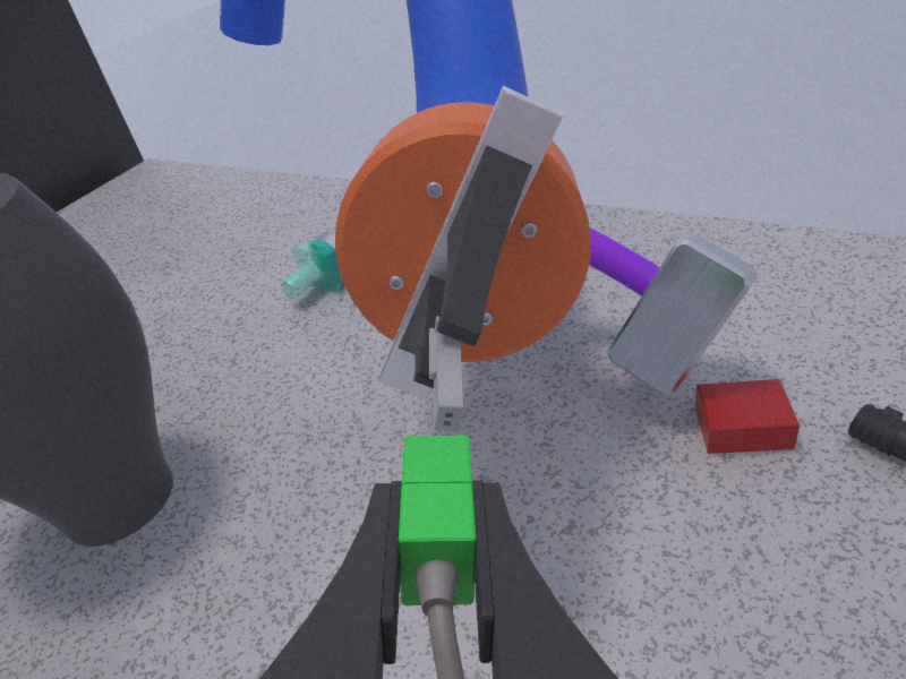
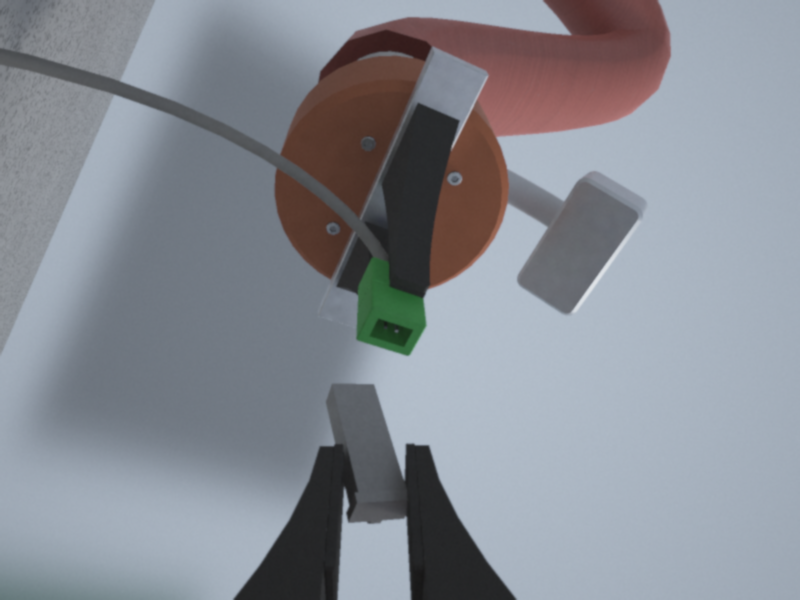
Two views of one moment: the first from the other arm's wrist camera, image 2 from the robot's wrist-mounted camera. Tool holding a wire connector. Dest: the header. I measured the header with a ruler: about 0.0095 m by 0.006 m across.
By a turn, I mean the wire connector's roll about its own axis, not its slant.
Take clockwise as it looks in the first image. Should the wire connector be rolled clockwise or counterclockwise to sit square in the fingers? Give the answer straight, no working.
clockwise

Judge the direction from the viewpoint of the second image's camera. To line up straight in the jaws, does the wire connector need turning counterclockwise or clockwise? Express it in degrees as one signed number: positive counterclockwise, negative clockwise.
16

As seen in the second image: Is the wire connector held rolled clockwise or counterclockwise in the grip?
clockwise

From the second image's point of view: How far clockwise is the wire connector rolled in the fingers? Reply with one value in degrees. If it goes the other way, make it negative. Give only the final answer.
16

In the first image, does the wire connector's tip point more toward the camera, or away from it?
toward
